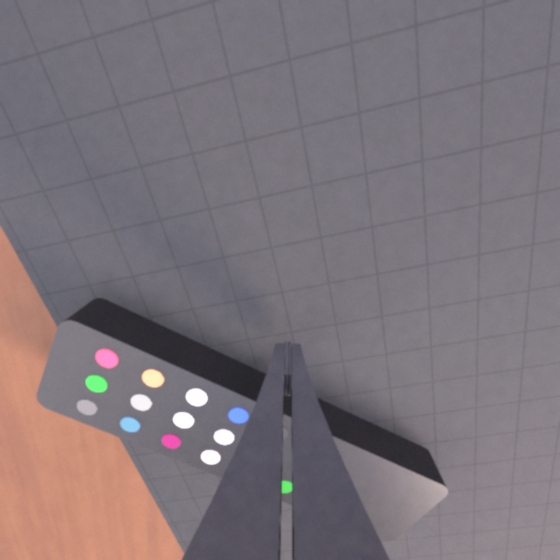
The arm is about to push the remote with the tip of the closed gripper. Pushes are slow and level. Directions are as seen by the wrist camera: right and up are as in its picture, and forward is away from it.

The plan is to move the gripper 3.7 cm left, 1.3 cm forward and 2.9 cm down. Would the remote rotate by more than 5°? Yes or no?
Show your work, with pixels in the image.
The push goes from (287, 351) to (192, 416).
In the image, it goes mostly left.
The center of mass is at (255, 430).
The push's line passes above the center of mass.
Pushing left, above the center of mass, turns it counterclockwise.
Answer: Yes
